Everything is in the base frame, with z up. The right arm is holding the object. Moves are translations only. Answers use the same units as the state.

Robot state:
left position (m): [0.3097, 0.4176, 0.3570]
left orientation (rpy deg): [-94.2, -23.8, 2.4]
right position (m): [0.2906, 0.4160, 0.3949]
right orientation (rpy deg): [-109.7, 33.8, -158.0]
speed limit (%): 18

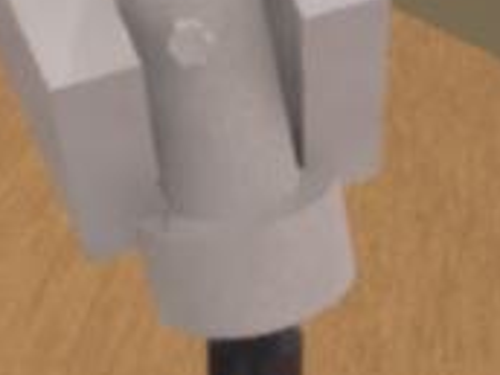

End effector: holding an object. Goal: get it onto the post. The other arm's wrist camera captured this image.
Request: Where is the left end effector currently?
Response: [0.3097, 0.4176, 0.3570]
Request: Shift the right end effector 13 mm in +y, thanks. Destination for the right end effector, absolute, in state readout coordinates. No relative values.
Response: [0.2906, 0.4290, 0.3949]
